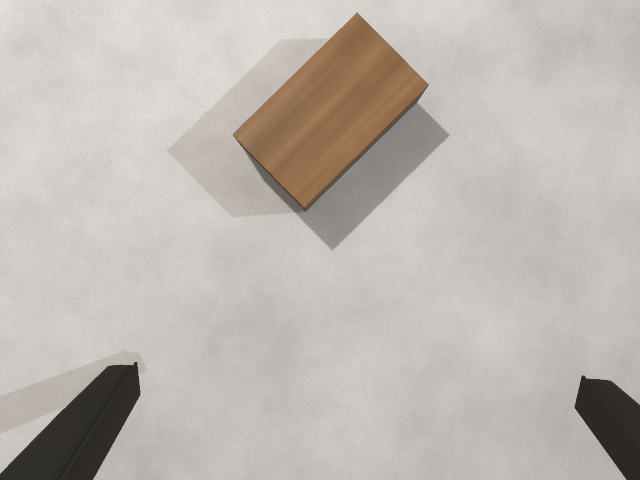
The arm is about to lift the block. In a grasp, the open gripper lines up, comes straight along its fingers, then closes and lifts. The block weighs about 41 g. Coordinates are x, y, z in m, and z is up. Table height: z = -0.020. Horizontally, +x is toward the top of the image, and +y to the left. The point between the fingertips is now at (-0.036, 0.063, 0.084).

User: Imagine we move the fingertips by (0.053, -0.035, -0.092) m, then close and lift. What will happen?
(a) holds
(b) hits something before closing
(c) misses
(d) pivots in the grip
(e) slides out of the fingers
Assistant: b
